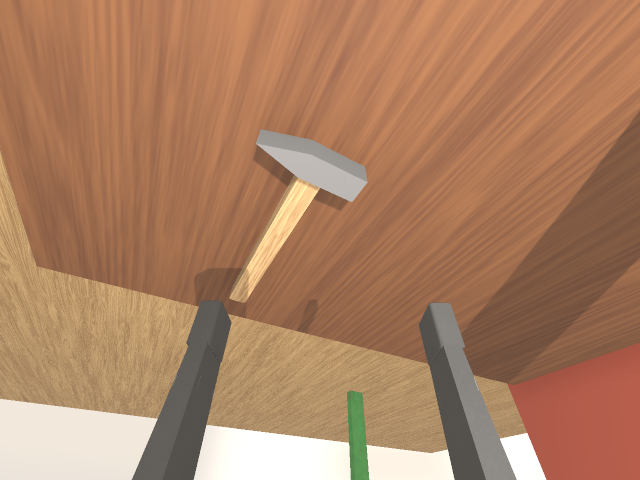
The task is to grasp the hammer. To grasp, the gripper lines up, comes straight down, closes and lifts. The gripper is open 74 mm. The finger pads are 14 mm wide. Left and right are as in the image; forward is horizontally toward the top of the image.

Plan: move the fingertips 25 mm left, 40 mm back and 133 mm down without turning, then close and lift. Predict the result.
A finger hits the hammer on the way in.
